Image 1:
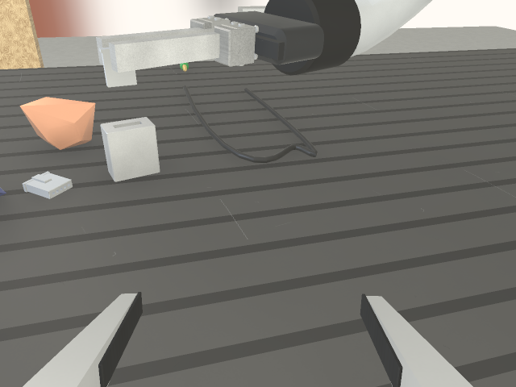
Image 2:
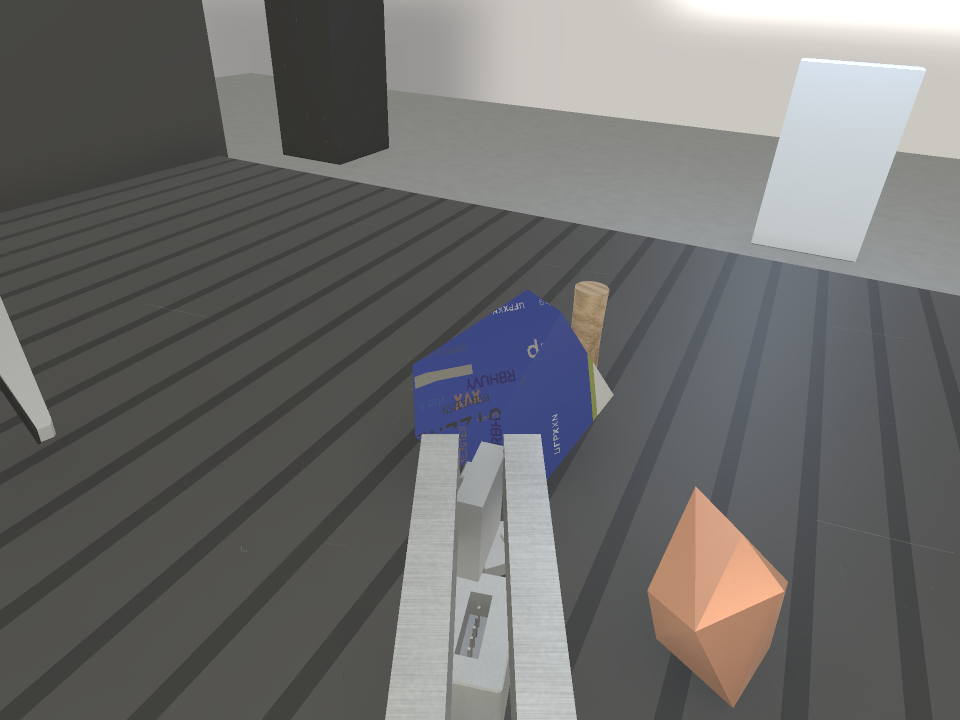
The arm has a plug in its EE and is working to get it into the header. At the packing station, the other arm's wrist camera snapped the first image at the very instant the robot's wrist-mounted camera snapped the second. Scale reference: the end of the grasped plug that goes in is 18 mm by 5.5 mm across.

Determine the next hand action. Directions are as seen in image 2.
Roll the plug 5° counterclockwise, as seen from its top. Then push it straight in.
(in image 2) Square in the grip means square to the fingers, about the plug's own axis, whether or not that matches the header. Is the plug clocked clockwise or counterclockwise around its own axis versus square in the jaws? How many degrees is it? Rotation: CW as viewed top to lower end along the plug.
16° clockwise
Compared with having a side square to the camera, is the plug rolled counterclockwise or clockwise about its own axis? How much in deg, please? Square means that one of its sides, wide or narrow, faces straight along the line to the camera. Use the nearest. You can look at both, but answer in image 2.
14° clockwise
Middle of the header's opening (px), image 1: (127, 124)
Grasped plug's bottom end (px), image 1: (121, 85)
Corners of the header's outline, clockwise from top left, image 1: (112, 125), (139, 121), (142, 123), (114, 128)
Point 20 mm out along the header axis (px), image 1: (123, 95)
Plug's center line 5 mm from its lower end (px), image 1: (120, 77)
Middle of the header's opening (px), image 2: (474, 623)
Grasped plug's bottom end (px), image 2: (478, 549)
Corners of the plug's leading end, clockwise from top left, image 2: (477, 518), (500, 524), (478, 583), (454, 576)
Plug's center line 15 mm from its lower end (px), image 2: (480, 500)
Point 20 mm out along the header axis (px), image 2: (477, 568)
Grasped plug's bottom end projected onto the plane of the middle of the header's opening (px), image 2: (474, 623)
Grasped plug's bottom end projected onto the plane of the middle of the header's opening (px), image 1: (127, 124)
